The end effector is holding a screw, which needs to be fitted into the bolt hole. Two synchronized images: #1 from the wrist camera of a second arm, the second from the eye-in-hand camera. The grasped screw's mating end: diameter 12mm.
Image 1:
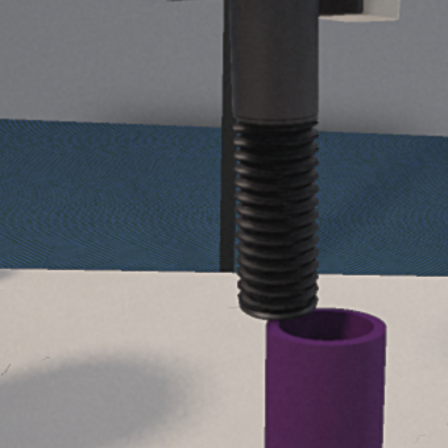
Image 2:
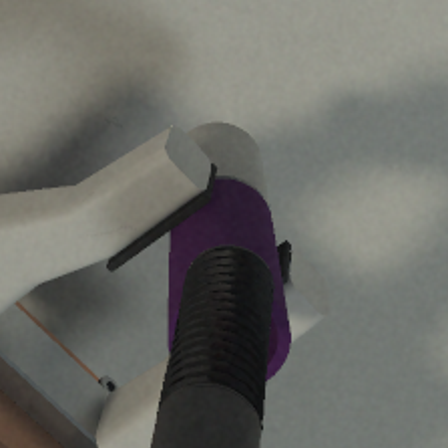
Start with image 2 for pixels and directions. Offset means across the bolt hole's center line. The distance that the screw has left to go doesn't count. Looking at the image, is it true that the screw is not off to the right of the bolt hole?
No
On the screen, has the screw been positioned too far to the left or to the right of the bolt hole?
It has been positioned too far to the right.
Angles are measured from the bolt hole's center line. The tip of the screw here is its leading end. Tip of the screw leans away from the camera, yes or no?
No
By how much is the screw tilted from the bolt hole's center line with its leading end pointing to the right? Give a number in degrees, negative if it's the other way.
+7.4
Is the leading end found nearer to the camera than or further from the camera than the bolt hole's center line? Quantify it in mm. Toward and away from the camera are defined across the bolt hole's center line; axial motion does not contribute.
Nearer, 9.4 mm
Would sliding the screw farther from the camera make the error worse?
No
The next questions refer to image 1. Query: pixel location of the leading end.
(278, 304)
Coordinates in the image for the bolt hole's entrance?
(326, 325)
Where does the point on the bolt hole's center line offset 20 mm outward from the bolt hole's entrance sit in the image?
(329, 182)
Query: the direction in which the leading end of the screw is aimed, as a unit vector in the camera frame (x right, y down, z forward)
[-0.01, 0.96, 0.29]
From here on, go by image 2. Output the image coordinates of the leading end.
(230, 281)
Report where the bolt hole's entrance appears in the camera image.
(229, 339)
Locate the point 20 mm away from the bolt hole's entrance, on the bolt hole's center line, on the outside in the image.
(235, 430)
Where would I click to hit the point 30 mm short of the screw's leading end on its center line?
(206, 437)
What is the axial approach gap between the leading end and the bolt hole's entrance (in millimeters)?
1.0 mm
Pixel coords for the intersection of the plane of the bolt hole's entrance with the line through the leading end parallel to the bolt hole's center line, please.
(229, 277)
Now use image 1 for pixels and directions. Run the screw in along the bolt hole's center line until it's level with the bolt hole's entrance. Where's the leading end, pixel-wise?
(278, 310)
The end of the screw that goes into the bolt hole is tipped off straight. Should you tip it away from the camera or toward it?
toward
